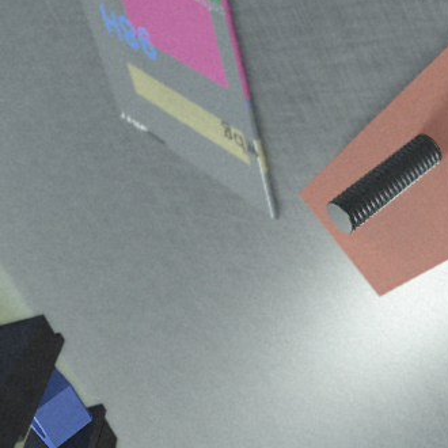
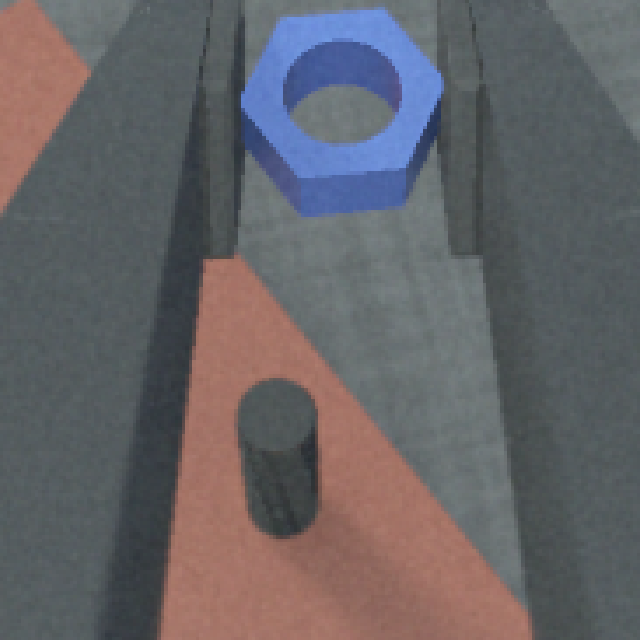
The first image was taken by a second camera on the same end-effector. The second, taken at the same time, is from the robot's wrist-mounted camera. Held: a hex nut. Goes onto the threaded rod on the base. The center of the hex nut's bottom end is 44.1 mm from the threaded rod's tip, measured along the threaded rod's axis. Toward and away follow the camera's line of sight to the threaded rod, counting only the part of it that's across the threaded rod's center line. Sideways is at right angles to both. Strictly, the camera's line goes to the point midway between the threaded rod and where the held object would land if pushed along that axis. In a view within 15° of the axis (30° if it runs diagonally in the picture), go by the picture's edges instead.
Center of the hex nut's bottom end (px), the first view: [67, 389]
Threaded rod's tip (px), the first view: [339, 218]
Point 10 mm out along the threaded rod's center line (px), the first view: [289, 256]
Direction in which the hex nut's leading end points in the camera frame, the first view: [0.66, -0.50, 0.56]
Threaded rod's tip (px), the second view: [276, 414]
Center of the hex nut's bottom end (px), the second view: [342, 135]
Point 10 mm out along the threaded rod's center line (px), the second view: [272, 363]
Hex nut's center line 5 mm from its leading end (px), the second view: [342, 93]
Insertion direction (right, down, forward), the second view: [-0.01, 0.45, 0.90]
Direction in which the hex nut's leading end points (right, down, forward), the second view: [-0.01, 0.45, 0.90]
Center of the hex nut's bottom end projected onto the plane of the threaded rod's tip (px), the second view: [344, 414]
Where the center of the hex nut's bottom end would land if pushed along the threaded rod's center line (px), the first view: [329, 192]

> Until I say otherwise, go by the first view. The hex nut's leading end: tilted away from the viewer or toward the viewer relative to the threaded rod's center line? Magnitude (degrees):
0°

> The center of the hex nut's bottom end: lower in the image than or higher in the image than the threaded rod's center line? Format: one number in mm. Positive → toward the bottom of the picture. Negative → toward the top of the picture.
-4

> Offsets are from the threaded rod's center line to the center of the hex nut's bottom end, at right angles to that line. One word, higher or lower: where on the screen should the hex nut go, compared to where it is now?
lower

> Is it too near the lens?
Yes
